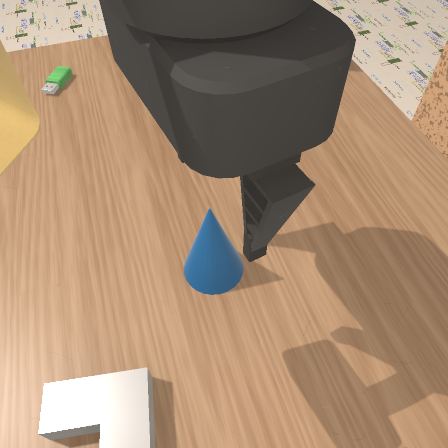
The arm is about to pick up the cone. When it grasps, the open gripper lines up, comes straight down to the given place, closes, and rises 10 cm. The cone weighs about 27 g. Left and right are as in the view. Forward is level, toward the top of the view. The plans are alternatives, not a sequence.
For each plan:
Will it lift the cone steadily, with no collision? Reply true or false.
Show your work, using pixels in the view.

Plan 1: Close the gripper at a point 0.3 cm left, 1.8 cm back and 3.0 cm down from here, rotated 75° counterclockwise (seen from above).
Open fingertips: (152, 270) and (271, 246)
Their height above the table: 4.3 cm
Way in: clear.
Between the pads: nothing. They close 0.8 cm to the side of it.
Answer: false

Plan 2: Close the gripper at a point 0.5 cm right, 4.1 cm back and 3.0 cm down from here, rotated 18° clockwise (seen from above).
Open fingertips: (217, 240) and (241, 357)
Their height above the table: 4.4 cm
Way in: a finger hits the cone at (210, 213).
Answer: false

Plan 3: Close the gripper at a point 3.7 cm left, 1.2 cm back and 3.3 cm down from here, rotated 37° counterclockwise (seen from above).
Open fingertips: (107, 232) and (210, 274)
Their height above the table: 4.0 cm
Way in: clear.
Between the pads: nothing. They close 1.4 cm to the side of it.
Answer: false
